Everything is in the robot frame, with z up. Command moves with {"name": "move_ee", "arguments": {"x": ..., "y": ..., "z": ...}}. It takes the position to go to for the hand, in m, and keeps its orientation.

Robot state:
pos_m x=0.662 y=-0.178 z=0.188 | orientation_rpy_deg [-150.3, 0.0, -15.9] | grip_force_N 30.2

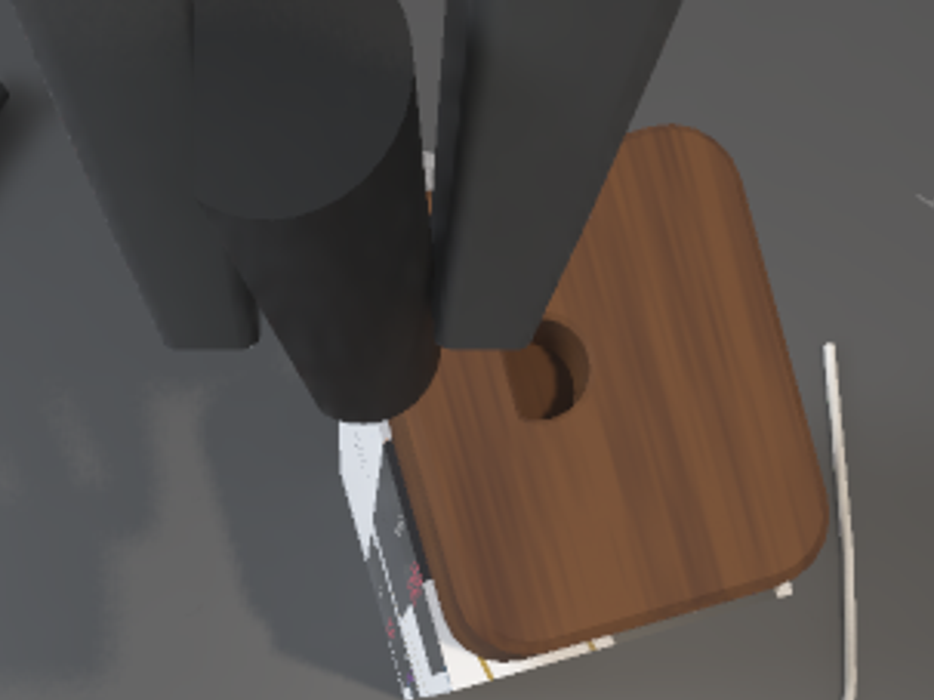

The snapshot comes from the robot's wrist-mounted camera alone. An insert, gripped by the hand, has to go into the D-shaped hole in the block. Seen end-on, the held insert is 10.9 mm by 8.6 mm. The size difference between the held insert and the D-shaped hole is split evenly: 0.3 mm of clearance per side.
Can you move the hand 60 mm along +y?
{"name": "move_ee", "arguments": {"x": 0.662, "y": -0.118, "z": 0.188}}
